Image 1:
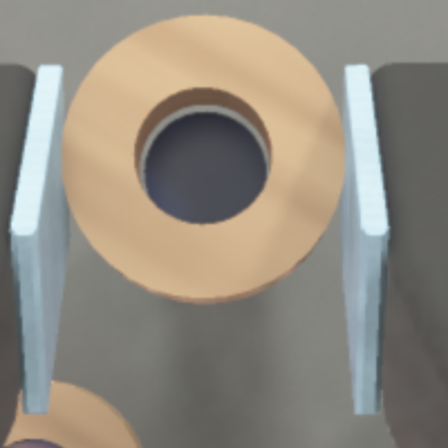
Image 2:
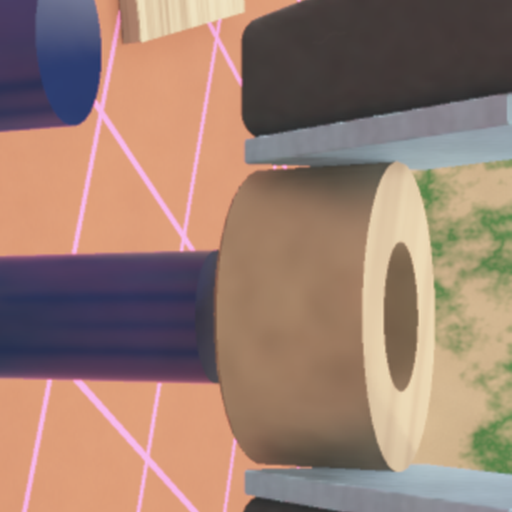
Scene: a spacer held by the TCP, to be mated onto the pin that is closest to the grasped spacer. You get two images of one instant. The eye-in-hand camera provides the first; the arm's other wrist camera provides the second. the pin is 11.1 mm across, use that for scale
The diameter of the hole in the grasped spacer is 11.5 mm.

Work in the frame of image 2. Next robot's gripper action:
It's lined up and straight, so guide it straight on.
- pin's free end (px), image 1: [205, 172]
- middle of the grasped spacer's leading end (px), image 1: [205, 169]
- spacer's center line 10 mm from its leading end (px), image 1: [203, 156]
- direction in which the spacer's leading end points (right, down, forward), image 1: [0.03, 0.11, 0.99]
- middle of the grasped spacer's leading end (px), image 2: [260, 317]
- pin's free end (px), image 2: [217, 316]
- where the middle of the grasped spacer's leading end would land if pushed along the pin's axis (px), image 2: [217, 317]
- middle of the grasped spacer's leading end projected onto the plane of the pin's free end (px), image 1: [205, 173]
